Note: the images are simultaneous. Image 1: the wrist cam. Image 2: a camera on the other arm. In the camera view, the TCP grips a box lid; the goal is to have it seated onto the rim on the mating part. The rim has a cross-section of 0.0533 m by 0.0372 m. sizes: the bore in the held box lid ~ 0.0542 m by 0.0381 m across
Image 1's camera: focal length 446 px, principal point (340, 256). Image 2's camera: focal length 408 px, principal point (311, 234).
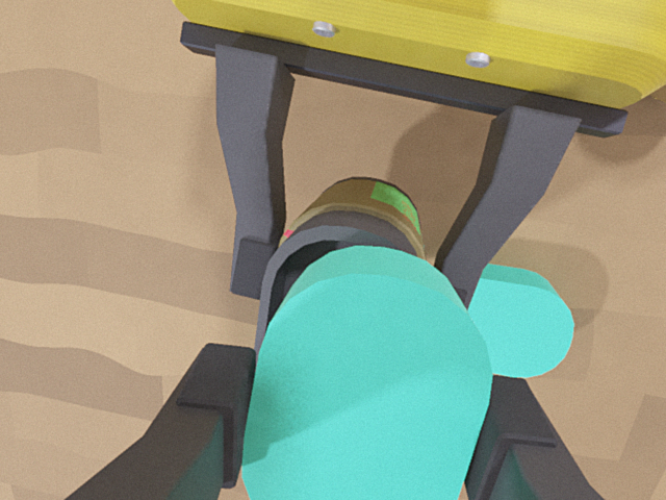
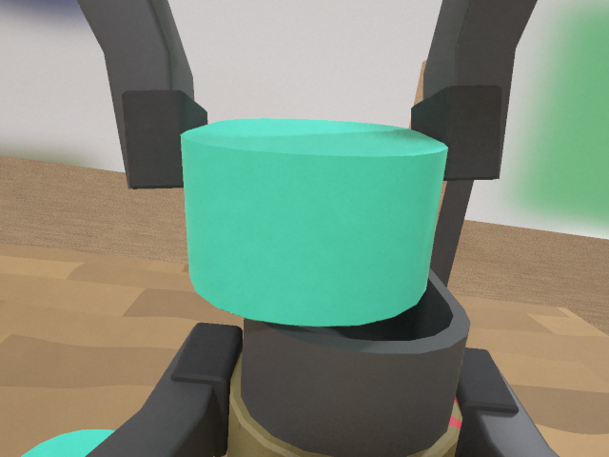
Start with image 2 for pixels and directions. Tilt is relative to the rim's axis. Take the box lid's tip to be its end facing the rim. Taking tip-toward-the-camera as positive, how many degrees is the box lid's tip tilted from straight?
-5.1 degrees
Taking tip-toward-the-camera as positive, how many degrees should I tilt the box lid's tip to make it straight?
5.1 degrees
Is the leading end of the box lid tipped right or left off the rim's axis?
right
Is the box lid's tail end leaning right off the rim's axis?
no
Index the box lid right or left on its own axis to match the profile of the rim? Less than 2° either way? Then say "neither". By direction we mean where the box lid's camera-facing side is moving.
neither
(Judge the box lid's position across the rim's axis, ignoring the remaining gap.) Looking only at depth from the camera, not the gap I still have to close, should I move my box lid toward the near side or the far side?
Toward the near side.
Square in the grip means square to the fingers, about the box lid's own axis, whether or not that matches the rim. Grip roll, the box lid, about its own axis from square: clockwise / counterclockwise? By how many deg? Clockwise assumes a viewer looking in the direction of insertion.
clockwise, 5.1°
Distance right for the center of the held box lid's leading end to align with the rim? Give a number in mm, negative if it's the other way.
8
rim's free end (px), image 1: (334, 337)
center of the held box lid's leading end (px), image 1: (363, 367)
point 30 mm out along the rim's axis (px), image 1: (309, 419)
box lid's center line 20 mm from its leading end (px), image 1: (361, 418)
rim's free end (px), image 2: (349, 278)
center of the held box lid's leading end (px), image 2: (310, 249)
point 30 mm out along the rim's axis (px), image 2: (369, 116)
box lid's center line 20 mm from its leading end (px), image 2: (315, 147)
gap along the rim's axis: 4 mm
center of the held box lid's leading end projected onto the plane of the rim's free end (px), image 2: (308, 268)
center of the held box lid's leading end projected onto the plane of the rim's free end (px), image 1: (364, 358)
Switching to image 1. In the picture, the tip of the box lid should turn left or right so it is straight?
right
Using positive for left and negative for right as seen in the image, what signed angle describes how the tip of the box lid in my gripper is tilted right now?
2.4°
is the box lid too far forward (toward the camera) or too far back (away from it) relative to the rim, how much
too far back, 4 mm
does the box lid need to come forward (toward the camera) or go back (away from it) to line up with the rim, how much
forward, 4 mm
